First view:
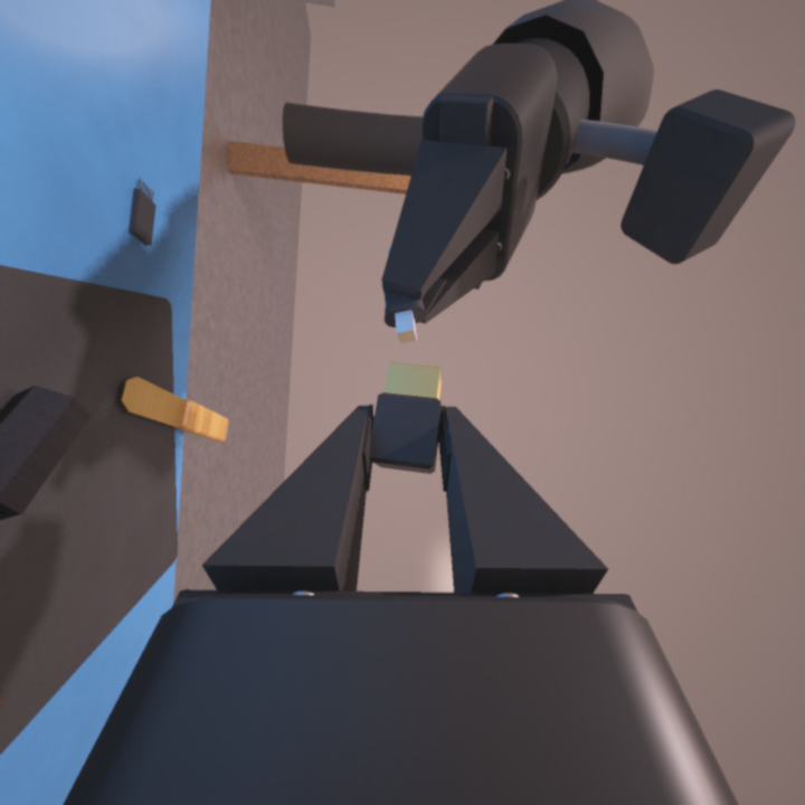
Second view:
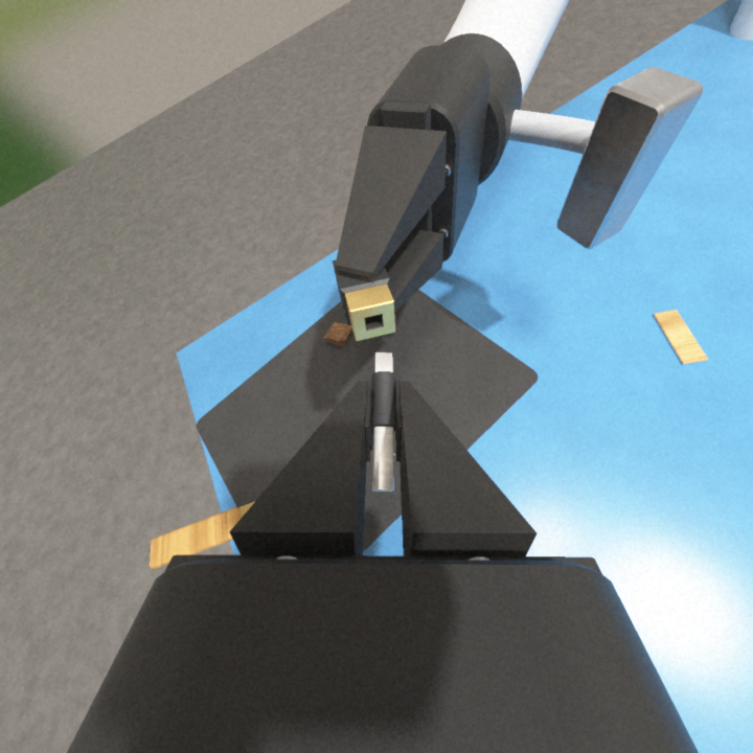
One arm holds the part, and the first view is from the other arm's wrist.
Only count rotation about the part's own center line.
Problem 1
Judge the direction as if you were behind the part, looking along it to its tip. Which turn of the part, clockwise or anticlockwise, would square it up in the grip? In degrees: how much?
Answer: 4.3 deg anticlockwise

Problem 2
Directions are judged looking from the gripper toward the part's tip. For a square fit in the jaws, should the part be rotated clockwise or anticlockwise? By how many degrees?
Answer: 4.3 deg anticlockwise
